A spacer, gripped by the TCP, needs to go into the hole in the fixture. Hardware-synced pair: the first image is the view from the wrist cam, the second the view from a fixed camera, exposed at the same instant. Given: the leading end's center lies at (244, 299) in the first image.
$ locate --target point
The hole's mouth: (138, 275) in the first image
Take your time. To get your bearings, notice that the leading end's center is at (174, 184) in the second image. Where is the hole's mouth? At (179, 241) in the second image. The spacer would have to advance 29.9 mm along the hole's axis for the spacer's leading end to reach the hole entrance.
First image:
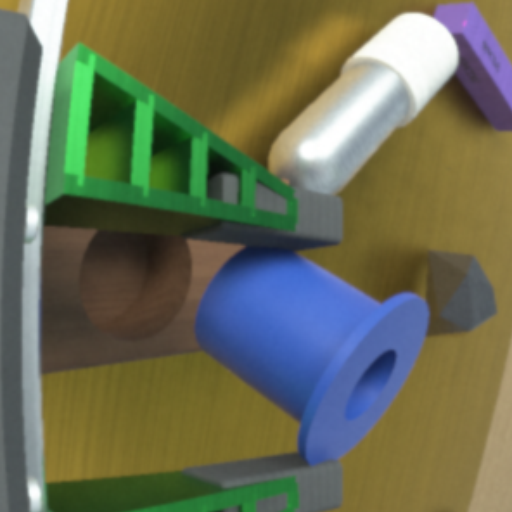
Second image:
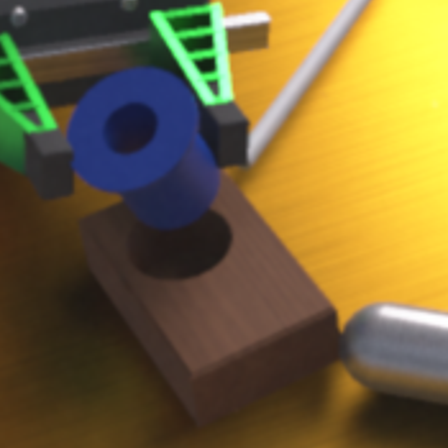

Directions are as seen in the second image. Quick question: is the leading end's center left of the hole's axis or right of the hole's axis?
Right
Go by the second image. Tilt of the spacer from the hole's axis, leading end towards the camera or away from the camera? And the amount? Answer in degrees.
15° away
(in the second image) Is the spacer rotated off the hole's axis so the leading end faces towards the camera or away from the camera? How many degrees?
15° away
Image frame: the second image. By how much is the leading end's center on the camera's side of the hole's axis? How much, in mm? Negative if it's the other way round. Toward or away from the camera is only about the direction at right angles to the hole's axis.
7.3
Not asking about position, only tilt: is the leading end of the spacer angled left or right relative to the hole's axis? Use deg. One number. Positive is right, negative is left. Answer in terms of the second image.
15
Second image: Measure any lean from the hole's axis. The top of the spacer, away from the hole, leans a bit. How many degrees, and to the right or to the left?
15° to the left
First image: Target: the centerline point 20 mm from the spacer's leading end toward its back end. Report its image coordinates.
(316, 348)
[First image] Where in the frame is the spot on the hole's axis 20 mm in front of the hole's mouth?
(188, 288)
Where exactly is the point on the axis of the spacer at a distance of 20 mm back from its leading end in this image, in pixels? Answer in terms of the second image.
(148, 152)
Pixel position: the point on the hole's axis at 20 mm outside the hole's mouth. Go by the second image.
(170, 193)
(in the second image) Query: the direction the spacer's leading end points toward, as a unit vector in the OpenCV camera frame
[0.29, 0.40, 0.87]
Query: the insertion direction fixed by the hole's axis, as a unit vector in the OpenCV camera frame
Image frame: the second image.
[0.08, 0.68, 0.73]
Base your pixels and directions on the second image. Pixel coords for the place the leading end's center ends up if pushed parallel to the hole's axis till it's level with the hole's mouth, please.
(187, 257)
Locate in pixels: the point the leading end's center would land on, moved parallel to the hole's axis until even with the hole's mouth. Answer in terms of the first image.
(163, 278)
